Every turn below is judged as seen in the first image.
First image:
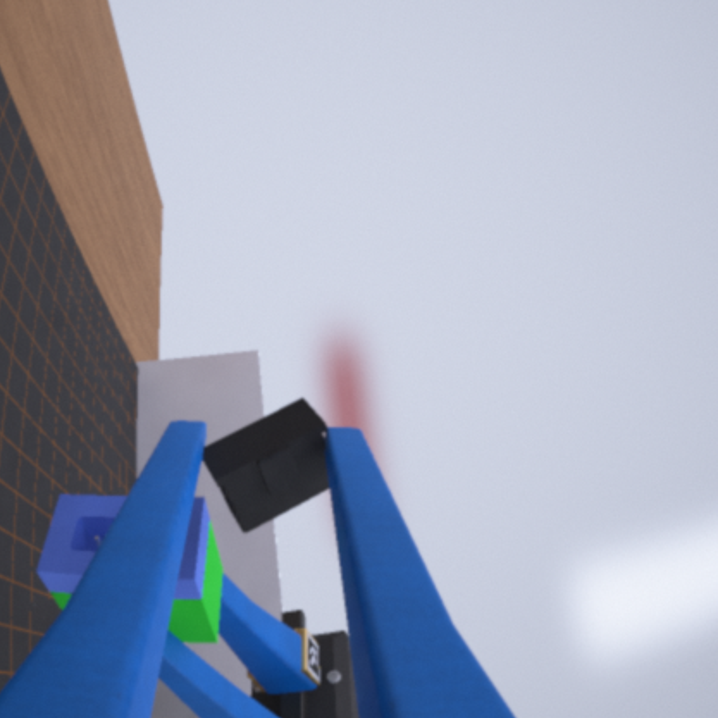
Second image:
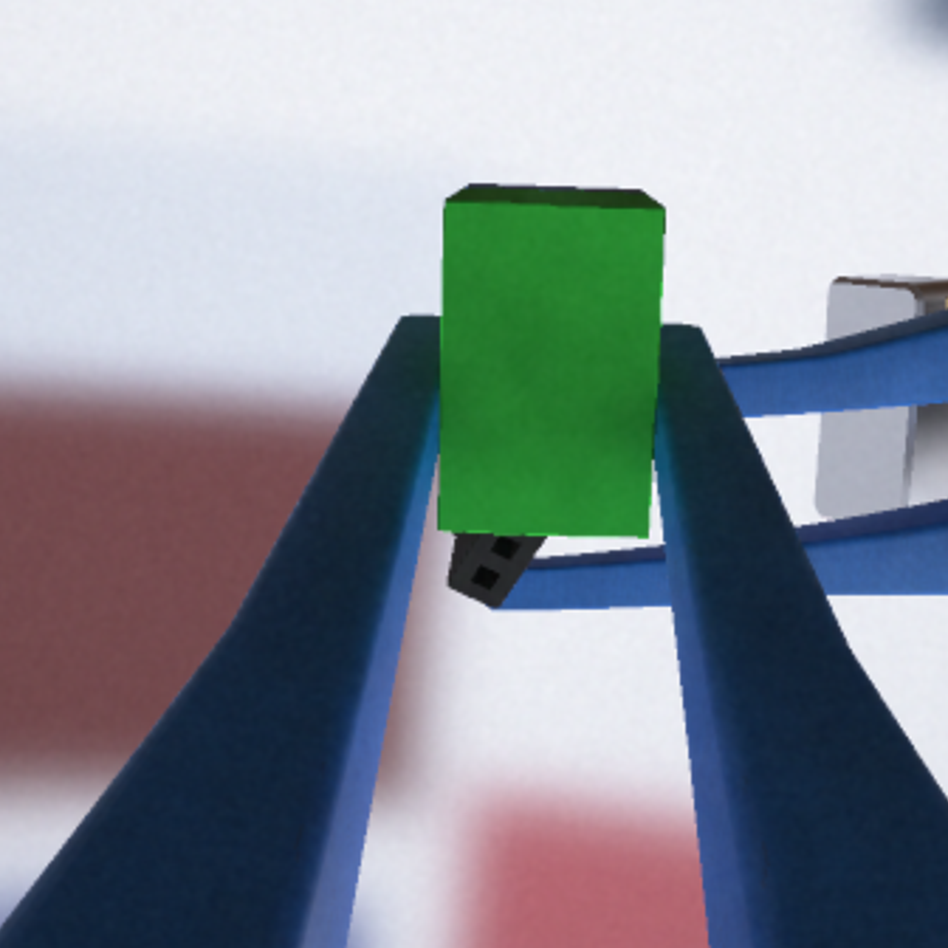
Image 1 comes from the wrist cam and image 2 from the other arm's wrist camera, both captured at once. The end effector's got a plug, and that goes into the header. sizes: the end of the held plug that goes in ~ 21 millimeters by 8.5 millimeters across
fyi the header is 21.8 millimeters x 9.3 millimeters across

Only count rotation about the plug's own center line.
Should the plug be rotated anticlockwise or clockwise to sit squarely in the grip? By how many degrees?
clockwise, 27°
